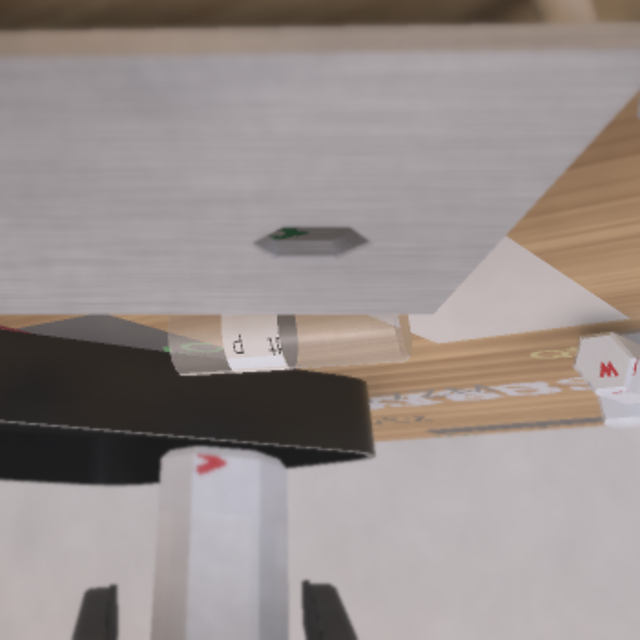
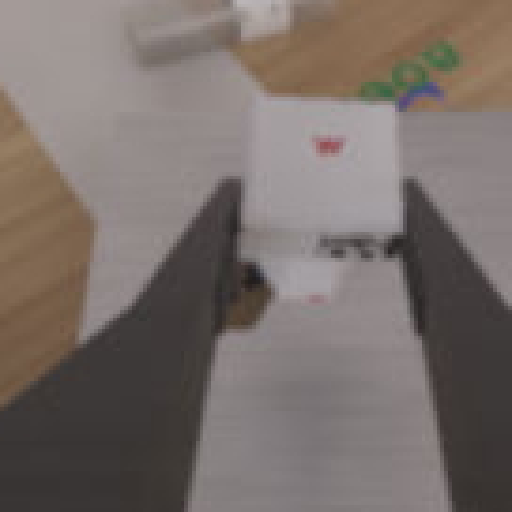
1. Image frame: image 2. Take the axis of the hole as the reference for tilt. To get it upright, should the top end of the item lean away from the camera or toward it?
away
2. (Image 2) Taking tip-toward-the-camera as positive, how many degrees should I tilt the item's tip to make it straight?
2 degrees
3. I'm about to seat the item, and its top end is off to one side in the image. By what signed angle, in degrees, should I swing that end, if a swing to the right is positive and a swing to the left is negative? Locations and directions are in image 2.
-4°
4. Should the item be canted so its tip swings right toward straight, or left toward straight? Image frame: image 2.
Right
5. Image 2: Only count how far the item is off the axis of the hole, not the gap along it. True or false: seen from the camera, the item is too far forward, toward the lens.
True
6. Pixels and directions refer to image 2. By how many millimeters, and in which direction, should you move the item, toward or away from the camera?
8.9 mm away from the camera
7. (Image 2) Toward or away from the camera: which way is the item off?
Toward the camera
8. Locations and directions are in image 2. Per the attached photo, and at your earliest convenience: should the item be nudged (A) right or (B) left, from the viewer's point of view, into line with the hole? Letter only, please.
B
